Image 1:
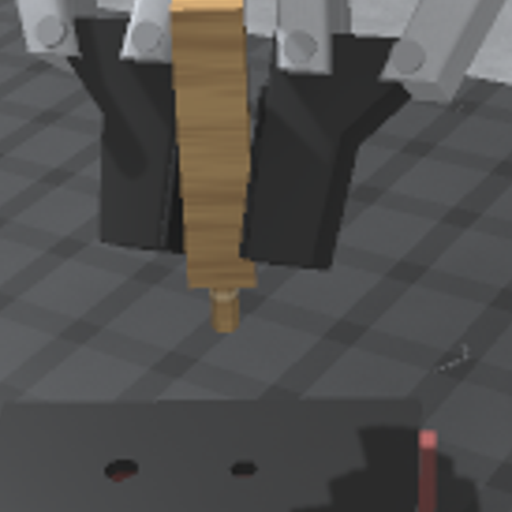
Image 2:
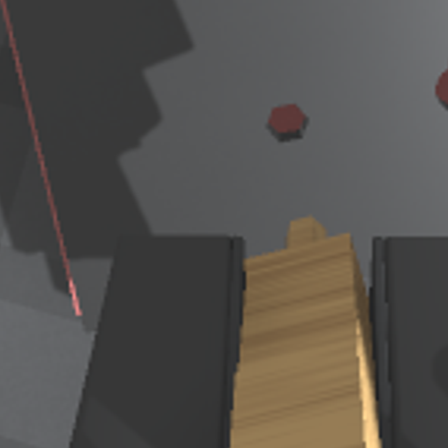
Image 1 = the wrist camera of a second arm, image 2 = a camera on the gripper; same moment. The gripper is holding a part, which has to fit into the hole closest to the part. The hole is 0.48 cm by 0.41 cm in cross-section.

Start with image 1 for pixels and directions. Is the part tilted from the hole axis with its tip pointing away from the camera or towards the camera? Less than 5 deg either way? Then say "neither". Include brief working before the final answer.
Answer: Tip at (225, 327)
50 mm back along its center line: (207, 6)
If it were straight, that would be at (190, 5)
The difference has a component of 2.6 px towards the camera
At about 2.09 px/mm, that's 2.6 / 2.09 = 1.2 mm
Its rear end leans asin(1.2 / 50) = 1° that way, so its tip points away from the camera
=> neither
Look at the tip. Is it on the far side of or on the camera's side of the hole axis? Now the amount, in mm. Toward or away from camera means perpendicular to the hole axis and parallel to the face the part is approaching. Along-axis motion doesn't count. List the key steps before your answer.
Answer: Image 1: tip at (225, 327), hole at (243, 468)
Image 2: tip at (306, 234), hole at (287, 123)
Let g be the gap along the axis, d the offset away from image 1's camera, and s the offset to the right in image 1
s ≈ -0.4 mm
In image 1 it looks 21.3 mm out along the axis: 0.82 g + 0.57 d = 21.3
In image 2 it looks 10.5 mm out along the axis: 0.39 g + 0.89 d + 0.24 s = 10.5
Solving: g = 25.5 mm, d = 0.8 mm
=> 0.8 mm to the far side
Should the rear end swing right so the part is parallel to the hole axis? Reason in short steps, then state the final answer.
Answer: Tip at (225, 327)
50 mm back along its center line: (207, 6)
If it were straight, that would be at (190, 5)
The difference has a component of 16.7 px right
At about 7.43 px/mm, that's 16.7 / 7.43 = 2.2 mm
Its rear end leans asin(2.2 / 50) = 3° that way, so its tip points left
=> No
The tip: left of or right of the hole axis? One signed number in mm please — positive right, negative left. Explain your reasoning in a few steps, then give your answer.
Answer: Tip at (225, 327), hole at (243, 468)
Gap along the axis ≈ 25.2 mm
Pushed straight in, it lands at (241, 465)
Its miss has a component of 2.5 px left
Scale that way ≈ 6.34 px/mm
Offset = 2.5 / 6.34 = 0.4 mm
=> -0.4
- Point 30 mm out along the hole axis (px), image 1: (225, 301)
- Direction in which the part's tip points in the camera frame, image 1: [0.05, 0.87, 0.50]
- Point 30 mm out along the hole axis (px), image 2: (301, 251)
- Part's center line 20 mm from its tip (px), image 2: (307, 347)
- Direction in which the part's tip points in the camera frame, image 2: [0.00, -0.20, 0.98]
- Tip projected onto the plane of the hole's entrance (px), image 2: (293, 129)
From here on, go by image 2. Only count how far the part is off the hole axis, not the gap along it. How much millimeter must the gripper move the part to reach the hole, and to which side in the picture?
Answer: 0.6 mm to the left
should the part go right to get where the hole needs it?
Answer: no
